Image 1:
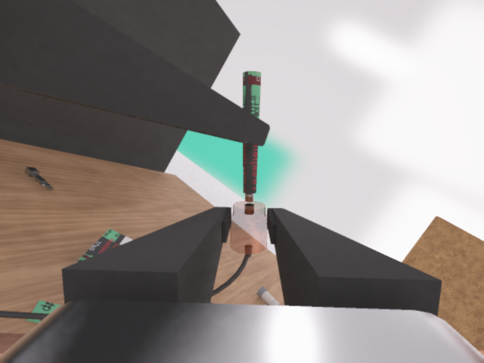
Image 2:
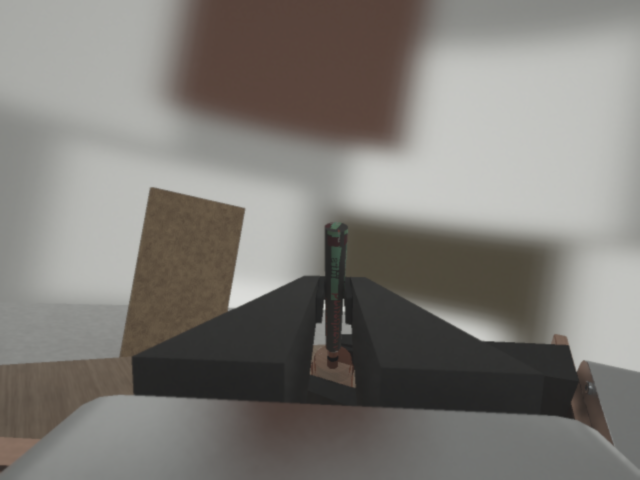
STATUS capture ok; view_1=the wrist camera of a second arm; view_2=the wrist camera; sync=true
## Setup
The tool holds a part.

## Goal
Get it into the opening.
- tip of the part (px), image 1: (249, 201)
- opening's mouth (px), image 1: (249, 204)
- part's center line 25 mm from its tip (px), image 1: (250, 155)
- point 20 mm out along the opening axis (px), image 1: (250, 169)
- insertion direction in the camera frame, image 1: [-0.01, 0.98, 0.19]
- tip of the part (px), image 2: (332, 354)
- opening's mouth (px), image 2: (332, 357)
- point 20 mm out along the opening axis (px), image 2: (333, 324)
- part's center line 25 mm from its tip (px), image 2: (333, 312)
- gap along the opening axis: 2 mm
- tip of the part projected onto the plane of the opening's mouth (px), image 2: (332, 357)
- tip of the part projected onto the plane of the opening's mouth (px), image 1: (249, 204)
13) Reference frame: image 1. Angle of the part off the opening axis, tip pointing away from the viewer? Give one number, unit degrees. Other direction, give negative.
0
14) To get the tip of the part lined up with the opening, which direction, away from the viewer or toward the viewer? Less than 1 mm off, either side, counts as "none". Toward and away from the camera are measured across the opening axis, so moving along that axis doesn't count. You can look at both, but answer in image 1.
none
